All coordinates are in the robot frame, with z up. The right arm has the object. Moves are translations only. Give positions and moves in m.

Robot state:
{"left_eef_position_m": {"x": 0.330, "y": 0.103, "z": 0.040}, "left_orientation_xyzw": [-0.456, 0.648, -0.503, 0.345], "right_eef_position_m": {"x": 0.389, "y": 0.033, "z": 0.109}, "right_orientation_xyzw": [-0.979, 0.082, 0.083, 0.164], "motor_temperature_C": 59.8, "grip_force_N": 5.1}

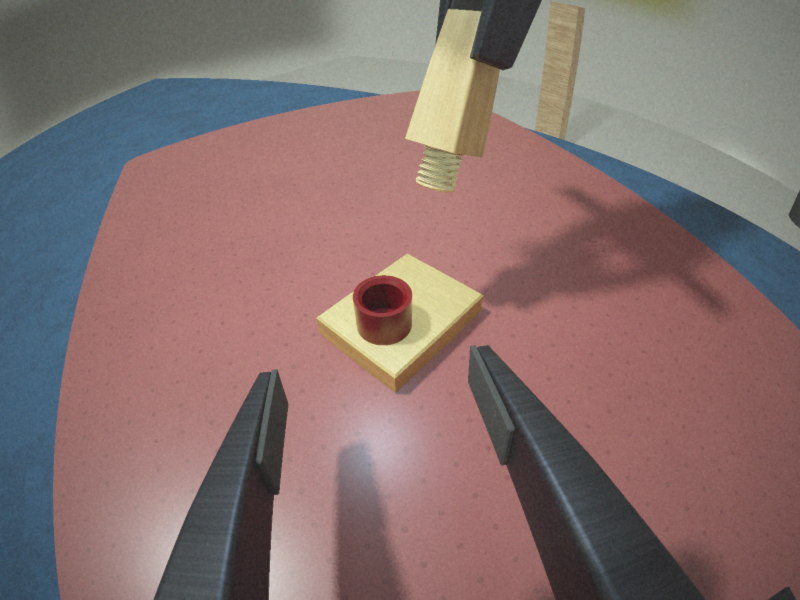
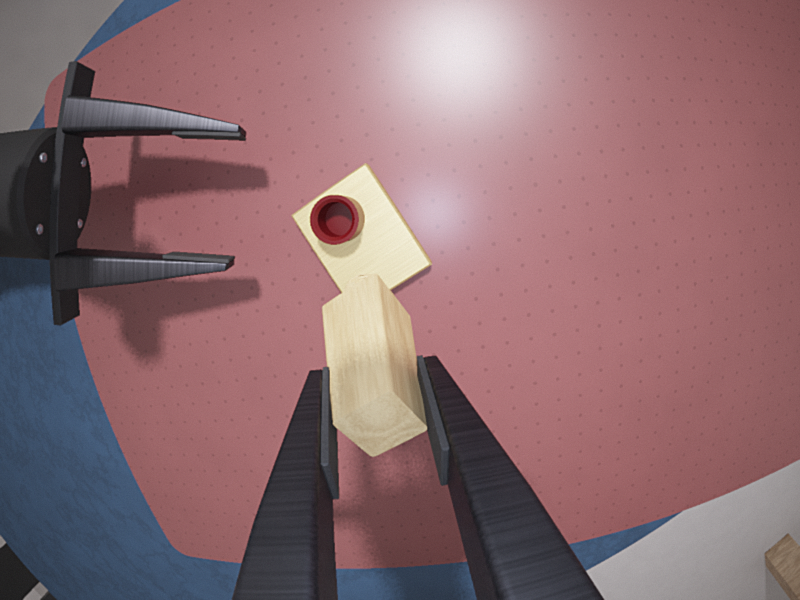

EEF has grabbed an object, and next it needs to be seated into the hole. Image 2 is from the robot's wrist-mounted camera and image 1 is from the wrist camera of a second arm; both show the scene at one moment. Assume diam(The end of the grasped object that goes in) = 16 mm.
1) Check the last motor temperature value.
59.8 C

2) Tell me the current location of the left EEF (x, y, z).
{"x": 0.330, "y": 0.103, "z": 0.040}
